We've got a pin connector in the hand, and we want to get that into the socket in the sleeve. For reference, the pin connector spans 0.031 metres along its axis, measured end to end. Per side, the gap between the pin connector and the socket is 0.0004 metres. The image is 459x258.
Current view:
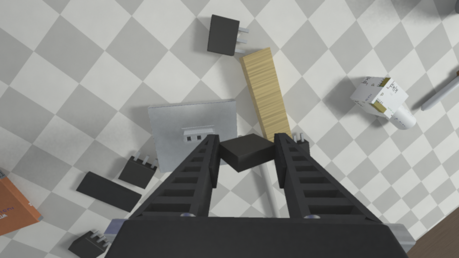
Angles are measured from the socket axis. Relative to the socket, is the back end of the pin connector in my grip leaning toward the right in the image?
Yes
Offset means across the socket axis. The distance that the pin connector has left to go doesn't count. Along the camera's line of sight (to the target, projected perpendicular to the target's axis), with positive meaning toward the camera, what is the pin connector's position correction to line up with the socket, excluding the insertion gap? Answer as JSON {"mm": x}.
{"mm": -5.8}
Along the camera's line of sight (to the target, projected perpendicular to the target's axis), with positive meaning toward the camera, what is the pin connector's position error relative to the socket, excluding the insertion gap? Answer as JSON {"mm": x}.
{"mm": 5.8}
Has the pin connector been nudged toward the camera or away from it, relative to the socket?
Toward it
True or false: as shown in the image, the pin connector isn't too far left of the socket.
True
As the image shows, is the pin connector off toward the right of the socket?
Yes
